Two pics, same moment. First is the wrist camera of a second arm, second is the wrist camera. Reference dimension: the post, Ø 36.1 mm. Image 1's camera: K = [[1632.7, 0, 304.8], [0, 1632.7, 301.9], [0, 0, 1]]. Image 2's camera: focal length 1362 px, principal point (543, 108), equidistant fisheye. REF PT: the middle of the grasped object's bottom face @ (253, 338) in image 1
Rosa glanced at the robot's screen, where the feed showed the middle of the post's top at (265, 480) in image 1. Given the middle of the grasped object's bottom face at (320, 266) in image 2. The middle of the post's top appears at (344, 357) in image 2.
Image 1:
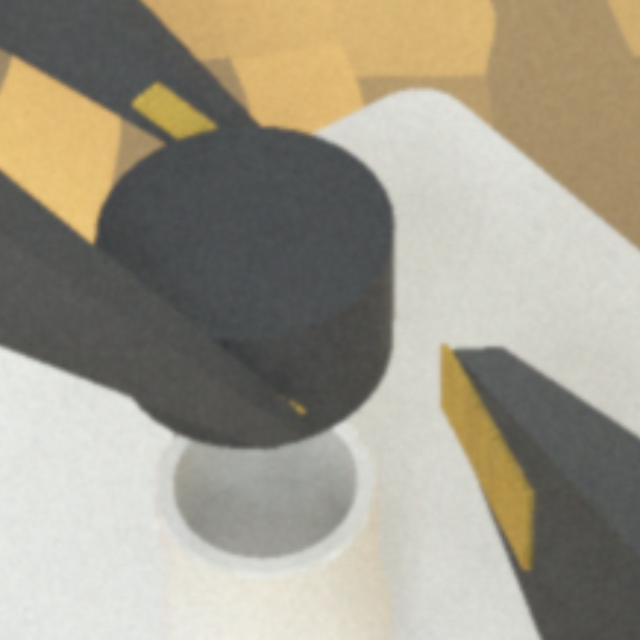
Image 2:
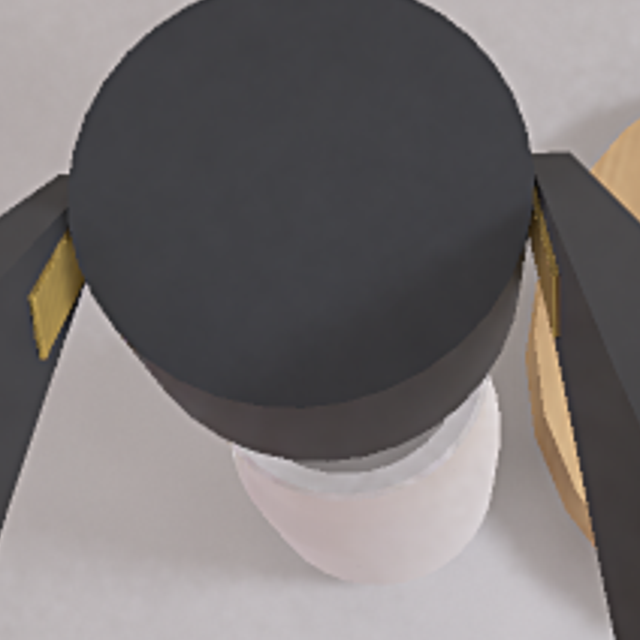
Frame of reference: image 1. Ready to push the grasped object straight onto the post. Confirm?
Yes. It's lined up and straight, so slide it straight on.
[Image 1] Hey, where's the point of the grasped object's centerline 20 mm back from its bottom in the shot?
(246, 241)
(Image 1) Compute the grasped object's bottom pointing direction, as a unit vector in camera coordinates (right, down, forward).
[0.03, 0.67, 0.74]
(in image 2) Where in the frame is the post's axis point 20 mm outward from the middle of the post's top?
(331, 309)
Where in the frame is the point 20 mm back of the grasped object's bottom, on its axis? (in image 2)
(300, 190)
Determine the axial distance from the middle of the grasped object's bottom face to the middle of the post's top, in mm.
34.6 mm
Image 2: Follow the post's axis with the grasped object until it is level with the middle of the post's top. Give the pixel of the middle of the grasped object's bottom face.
(345, 357)
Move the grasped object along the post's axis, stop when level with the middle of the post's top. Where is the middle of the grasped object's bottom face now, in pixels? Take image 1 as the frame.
(265, 480)
